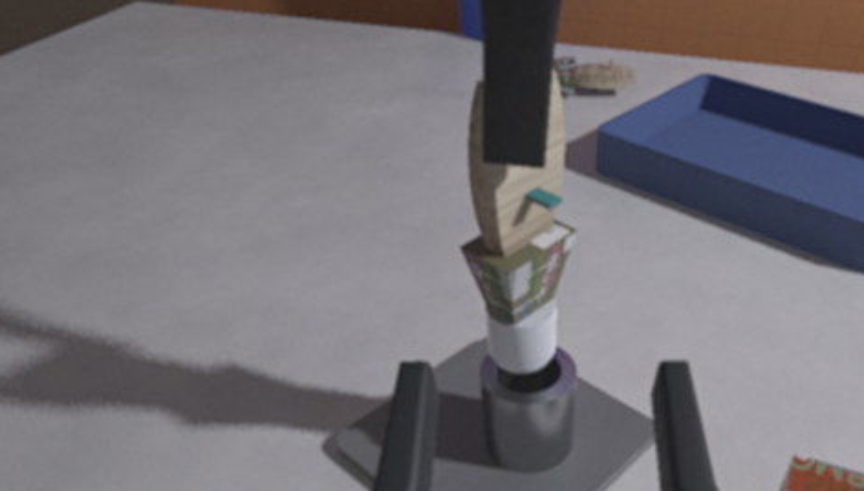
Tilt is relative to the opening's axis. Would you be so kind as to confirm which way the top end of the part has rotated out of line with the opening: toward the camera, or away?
Toward
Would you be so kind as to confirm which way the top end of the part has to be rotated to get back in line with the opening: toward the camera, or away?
Away
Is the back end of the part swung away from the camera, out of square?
No
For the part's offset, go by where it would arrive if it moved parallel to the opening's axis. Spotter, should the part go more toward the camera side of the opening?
Yes
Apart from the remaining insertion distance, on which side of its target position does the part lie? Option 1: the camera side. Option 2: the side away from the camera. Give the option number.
2
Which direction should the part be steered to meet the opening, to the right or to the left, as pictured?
It should be steered to the right.
